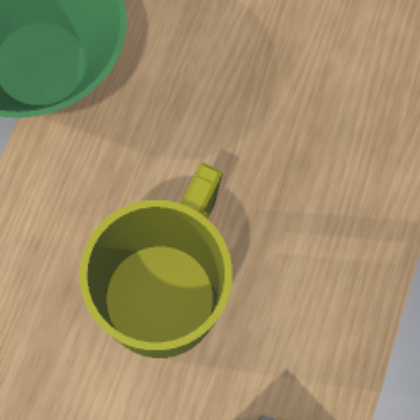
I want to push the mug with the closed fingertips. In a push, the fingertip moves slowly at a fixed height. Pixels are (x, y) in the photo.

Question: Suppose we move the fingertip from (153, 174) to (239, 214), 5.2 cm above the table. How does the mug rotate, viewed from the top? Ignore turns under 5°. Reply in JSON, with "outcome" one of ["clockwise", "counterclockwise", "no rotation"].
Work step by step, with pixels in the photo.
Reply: In the photo, it goes mostly right.
The center of mass is at (163, 278).
The push's line passes above the center of mass.
Pushing right, above the center of mass, turns it clockwise.
Answer: {"outcome": "clockwise"}
